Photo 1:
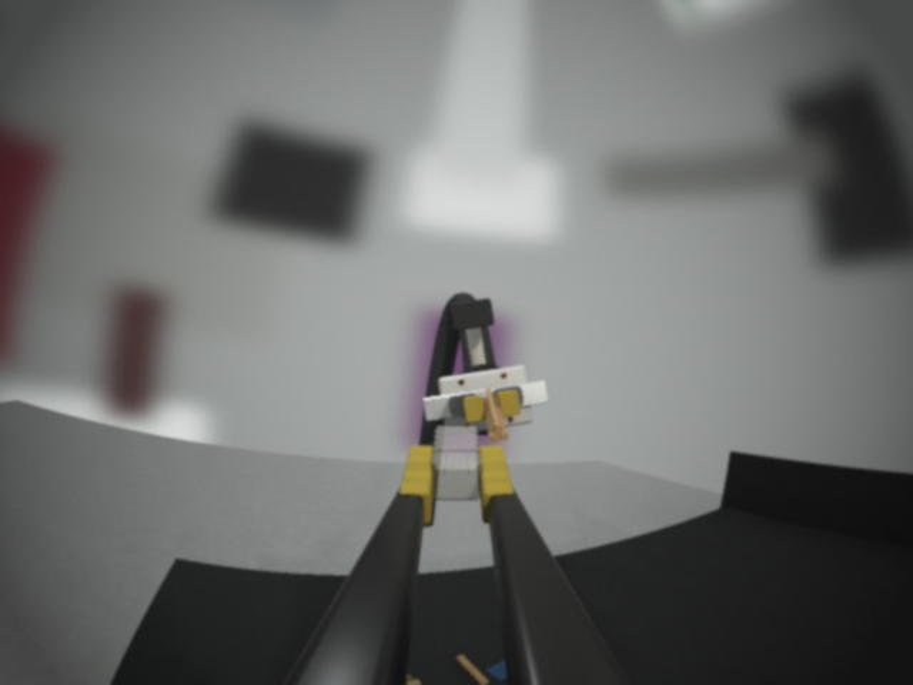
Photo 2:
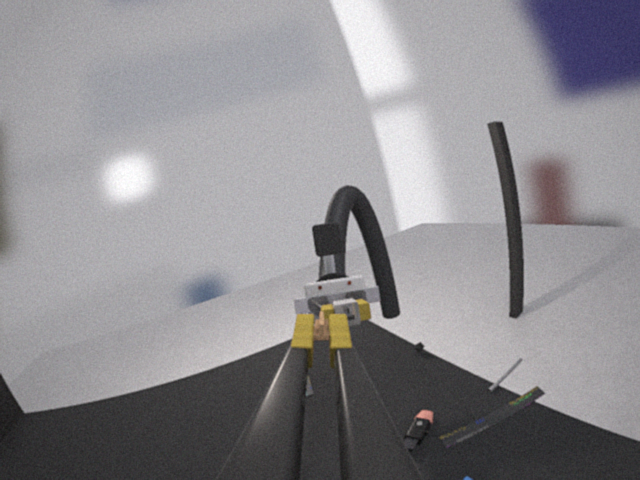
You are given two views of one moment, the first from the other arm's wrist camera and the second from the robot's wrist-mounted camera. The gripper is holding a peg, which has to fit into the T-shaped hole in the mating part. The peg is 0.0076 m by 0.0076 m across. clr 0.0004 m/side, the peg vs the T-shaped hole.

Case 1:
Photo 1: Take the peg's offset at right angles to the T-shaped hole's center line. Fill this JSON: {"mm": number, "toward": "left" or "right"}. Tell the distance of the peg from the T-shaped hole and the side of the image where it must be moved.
{"mm": 17.1, "toward": "left"}
